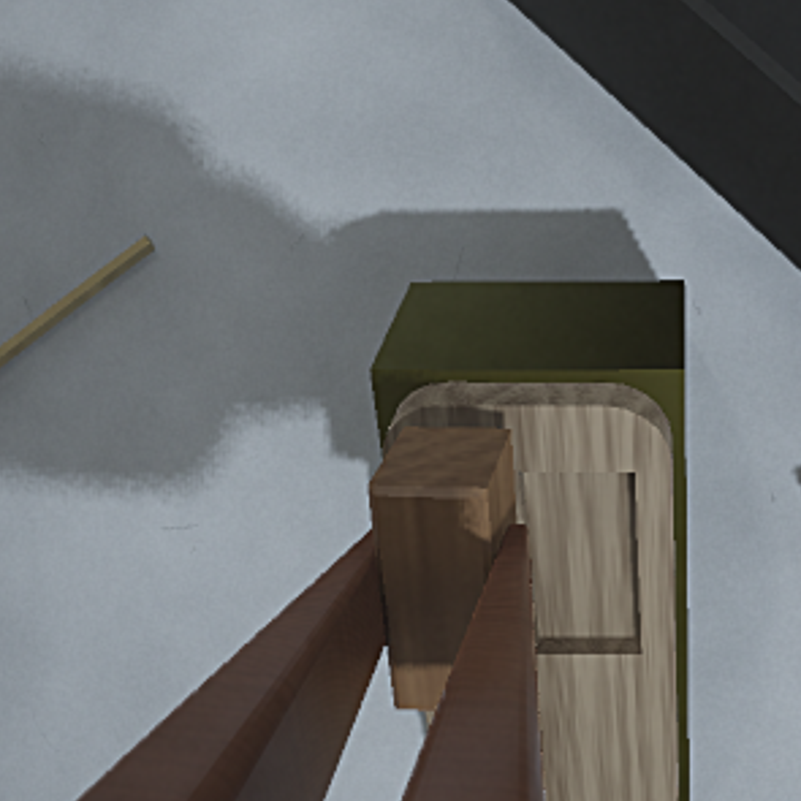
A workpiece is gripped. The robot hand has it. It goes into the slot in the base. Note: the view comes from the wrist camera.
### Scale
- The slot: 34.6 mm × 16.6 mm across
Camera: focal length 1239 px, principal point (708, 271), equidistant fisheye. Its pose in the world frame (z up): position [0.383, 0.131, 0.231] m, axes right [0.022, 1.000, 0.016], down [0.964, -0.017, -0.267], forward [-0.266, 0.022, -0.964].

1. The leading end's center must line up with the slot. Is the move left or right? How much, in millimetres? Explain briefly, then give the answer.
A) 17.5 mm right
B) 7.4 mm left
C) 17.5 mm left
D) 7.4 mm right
Leading end at (466, 533), slot at (582, 568)
Gap along the axis ≈ 7.0 mm
Pushed straight in, it lands at (473, 505)
Its miss has a component of 118.4 px left
Scale that way ≈ 6.77 px/mm
Offset = 118.4 / 6.77 = 17.5 mm
=> A

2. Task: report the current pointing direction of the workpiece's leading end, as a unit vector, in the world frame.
[-0.49, 0.03, -0.87]

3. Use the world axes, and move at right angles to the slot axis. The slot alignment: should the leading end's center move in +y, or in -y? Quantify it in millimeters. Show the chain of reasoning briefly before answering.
Move right ≈ 17.5 mm, along [0.18, 0.98, -0.13]
Move away from the camera ≈ 7.7 mm, along [0.75, -0.22, -0.62]
y: 17.5 × 0.98 + 7.7 × -0.22 = 15.5 mm
=> +y, 15.5 mm

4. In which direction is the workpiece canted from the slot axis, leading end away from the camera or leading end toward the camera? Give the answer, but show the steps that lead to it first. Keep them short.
If it were straight, the workpiece would be seen about 37° from end-on
It's seen about 28° from end-on
Its back end leans 37 - 28 = 9° toward the camera, so its leading end points away from the camera
=> away

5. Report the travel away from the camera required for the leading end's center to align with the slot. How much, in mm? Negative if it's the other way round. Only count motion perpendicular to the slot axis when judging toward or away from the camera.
7.7

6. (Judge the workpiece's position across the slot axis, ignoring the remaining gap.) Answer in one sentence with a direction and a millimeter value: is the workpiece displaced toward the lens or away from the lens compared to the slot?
It is displaced 7.7 mm toward the lens.

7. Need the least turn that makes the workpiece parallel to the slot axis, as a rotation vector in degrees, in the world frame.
[-1, 10, 1]

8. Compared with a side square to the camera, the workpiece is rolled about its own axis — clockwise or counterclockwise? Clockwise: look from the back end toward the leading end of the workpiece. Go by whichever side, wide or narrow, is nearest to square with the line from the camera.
counterclockwise

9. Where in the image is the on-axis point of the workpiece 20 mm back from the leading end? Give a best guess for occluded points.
(439, 602)

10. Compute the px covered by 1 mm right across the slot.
6.7

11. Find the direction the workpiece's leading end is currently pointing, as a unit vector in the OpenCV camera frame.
[0.00, -0.24, 0.97]

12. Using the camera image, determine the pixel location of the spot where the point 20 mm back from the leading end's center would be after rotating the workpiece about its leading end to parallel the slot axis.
(444, 624)
